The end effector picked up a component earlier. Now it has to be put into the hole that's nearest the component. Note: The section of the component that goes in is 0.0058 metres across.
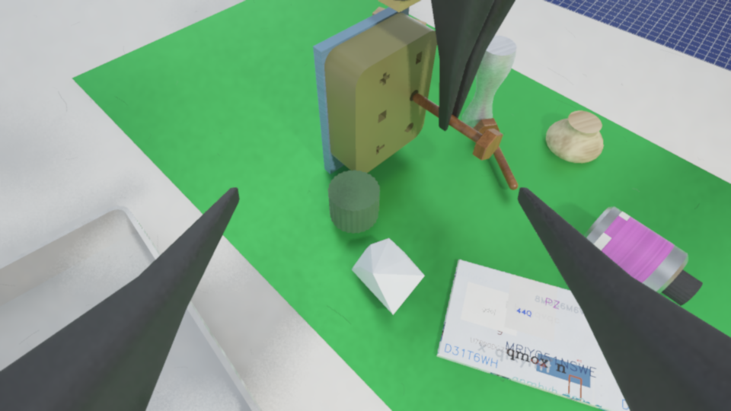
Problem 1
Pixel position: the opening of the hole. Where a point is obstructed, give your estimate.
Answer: (414, 95)

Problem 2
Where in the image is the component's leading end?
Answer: (414, 96)

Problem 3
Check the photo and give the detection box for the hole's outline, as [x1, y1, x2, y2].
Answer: [409, 89, 418, 101]

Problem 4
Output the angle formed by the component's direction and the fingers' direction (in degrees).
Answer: 90

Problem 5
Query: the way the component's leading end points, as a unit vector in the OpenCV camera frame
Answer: [-0.69, -0.59, 0.42]

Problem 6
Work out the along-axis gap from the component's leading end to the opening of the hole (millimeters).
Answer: 0.2

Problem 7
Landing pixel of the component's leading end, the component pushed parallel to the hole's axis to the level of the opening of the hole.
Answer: (414, 95)

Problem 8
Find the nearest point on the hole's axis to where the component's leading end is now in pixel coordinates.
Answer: (414, 95)
